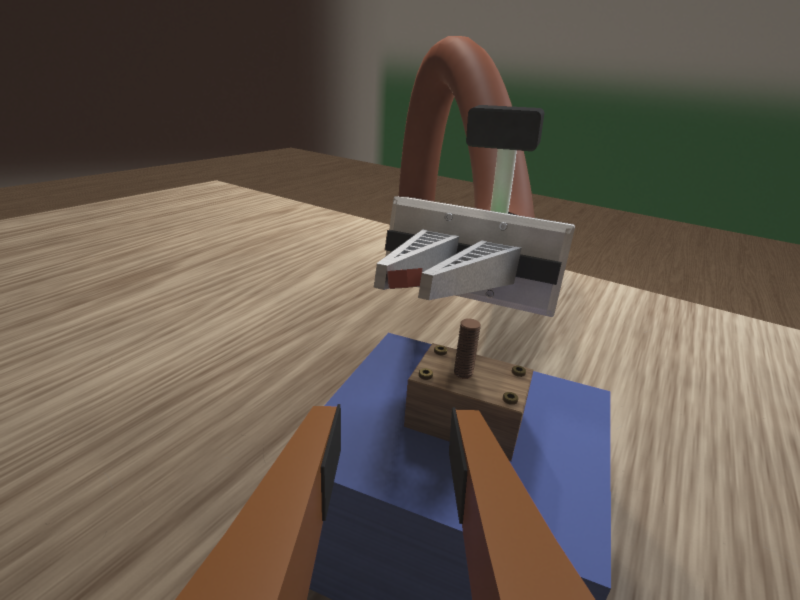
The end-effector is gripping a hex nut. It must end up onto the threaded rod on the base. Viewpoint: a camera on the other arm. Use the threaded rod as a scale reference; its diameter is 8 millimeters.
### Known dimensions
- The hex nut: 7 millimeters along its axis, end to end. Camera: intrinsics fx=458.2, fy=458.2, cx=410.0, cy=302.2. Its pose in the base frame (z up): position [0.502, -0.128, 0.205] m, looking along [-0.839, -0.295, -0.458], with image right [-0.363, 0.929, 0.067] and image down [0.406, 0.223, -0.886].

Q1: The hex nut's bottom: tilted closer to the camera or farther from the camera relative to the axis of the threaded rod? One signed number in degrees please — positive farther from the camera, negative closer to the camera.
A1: -22
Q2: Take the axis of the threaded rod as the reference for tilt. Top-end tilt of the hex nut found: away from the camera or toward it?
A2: The top end is tilted 22° away from the camera.
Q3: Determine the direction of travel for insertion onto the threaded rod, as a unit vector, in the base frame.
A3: [0.00, 0.00, -1.00]
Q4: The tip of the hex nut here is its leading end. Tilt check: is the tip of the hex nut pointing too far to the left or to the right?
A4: right
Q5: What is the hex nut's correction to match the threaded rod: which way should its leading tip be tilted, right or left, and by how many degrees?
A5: Left, 11 degrees
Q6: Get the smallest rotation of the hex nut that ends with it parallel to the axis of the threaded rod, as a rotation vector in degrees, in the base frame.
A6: [-17, 18, 0]
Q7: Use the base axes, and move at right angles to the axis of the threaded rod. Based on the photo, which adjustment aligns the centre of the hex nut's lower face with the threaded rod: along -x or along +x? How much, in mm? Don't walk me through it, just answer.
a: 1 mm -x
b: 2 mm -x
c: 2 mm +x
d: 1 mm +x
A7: b
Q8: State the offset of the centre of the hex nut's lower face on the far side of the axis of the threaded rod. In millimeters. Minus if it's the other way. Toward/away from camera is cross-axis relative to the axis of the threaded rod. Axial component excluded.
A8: 5
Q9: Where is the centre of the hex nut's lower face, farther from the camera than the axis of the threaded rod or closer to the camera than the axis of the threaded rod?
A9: farther
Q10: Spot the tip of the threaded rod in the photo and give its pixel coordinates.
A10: (470, 323)
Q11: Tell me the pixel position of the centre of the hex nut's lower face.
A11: (406, 287)
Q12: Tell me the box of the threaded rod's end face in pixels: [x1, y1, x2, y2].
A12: [460, 318, 480, 328]
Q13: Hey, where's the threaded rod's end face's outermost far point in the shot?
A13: (470, 318)
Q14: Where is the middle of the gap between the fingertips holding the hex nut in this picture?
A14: (402, 281)
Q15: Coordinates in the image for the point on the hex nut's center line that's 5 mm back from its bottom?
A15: (404, 274)
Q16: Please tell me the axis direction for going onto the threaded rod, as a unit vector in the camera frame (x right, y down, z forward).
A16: [-0.07, 0.89, 0.46]
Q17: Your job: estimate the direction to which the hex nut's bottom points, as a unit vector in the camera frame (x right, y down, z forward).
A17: [0.09, 0.99, 0.07]
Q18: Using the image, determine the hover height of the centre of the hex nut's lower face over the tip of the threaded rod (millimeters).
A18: 10 mm
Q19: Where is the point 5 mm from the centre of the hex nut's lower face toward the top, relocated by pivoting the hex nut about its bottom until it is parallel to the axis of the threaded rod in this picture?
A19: (406, 275)
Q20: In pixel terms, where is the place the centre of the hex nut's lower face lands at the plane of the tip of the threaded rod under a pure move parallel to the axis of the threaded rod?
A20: (404, 309)
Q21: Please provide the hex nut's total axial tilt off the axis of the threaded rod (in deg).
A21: 25°
